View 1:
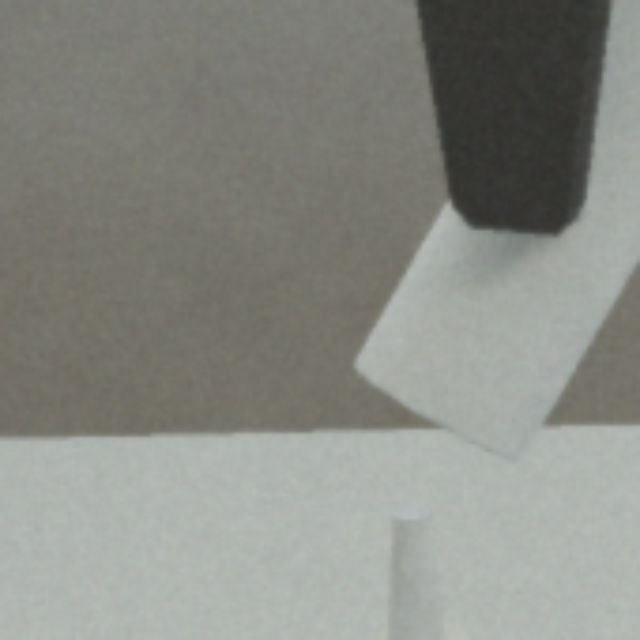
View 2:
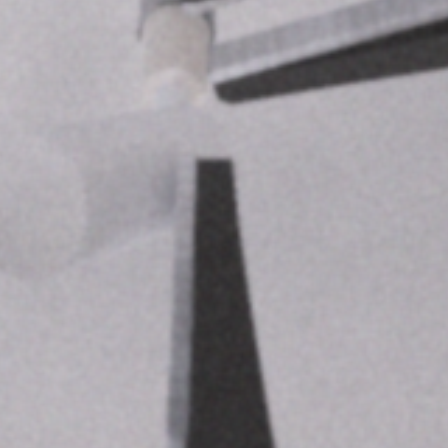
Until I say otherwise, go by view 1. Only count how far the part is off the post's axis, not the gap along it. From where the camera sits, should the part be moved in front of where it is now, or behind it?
behind

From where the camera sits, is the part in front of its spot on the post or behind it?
in front

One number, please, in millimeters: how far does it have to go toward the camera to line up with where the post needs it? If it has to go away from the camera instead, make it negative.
-3 mm

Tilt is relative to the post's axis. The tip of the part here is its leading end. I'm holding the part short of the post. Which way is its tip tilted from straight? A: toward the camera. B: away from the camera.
A

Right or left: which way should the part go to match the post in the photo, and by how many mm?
Left, 2 mm

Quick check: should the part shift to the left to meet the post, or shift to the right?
It should shift to the left.

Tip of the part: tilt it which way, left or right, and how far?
32° to the right

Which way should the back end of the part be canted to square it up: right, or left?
It should be canted left.

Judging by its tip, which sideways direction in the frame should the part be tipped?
Right
